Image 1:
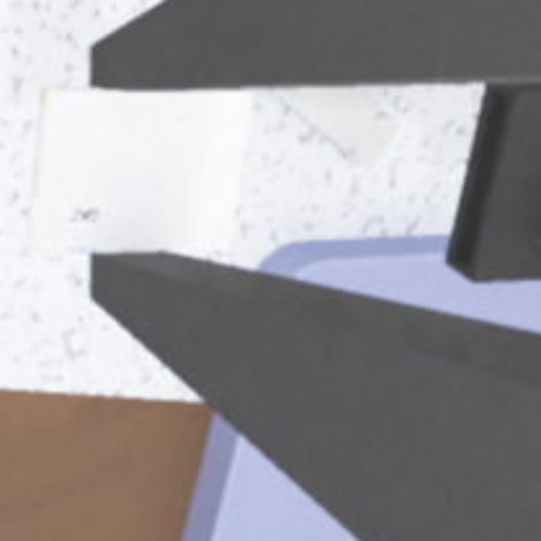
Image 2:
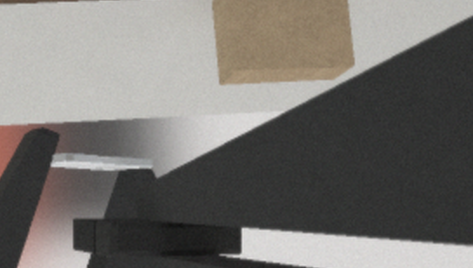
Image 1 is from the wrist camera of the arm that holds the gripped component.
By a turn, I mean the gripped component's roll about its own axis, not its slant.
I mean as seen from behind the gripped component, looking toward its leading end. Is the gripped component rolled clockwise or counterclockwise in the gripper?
Clockwise
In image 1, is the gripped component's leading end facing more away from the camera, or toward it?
Away
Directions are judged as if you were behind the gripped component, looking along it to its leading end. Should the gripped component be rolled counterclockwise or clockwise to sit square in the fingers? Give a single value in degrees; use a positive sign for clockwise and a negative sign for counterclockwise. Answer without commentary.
-16
